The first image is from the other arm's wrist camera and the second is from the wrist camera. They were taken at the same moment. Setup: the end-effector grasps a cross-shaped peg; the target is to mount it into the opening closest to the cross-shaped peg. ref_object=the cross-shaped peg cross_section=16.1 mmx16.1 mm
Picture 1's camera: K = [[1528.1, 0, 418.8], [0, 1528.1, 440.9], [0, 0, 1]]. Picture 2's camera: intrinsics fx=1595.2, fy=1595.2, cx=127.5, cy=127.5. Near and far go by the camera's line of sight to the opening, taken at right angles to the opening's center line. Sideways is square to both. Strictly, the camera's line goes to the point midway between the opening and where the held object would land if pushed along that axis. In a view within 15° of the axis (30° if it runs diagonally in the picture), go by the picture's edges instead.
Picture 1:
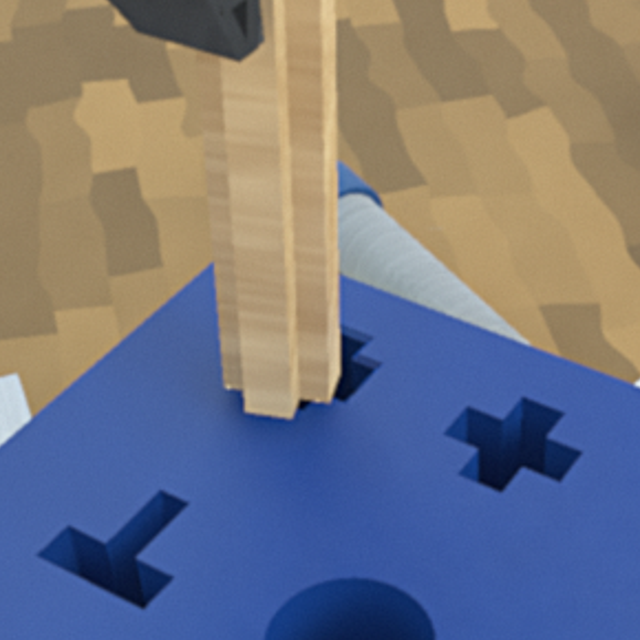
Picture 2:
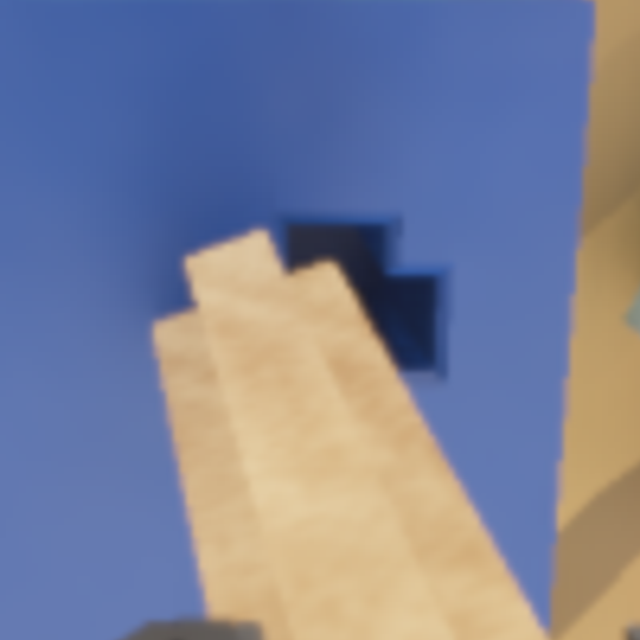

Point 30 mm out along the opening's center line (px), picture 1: (298, 199)
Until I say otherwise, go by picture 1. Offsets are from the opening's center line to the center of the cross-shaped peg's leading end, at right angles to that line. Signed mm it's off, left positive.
4.6 mm
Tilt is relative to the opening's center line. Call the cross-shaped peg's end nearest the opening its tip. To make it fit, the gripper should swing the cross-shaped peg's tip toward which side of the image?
Right
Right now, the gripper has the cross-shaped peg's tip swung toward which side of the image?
Left
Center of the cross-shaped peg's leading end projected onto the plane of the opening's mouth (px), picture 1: (282, 387)
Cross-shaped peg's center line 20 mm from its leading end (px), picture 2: (289, 422)
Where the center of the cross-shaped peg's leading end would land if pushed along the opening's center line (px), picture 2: (252, 323)
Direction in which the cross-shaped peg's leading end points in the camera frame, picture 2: [-0.06, -0.24, 0.97]
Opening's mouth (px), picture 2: (334, 326)
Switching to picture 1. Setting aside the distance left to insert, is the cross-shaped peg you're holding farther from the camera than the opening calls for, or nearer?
Nearer
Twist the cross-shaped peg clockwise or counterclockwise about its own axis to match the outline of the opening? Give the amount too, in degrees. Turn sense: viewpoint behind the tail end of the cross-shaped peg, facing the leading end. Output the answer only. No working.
21° clockwise
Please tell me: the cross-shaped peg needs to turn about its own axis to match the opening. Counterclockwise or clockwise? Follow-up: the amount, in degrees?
21° clockwise
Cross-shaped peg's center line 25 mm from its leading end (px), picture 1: (276, 251)
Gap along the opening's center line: 0.4 mm
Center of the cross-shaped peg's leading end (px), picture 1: (282, 385)
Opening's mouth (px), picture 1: (310, 361)
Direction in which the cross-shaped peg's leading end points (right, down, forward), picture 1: [-0.03, 0.72, 0.69]
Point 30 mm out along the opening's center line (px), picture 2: (407, 473)
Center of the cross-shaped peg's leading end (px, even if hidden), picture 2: (253, 324)
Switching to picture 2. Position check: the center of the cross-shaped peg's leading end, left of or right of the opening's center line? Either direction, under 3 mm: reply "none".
Left
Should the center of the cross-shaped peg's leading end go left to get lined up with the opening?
No
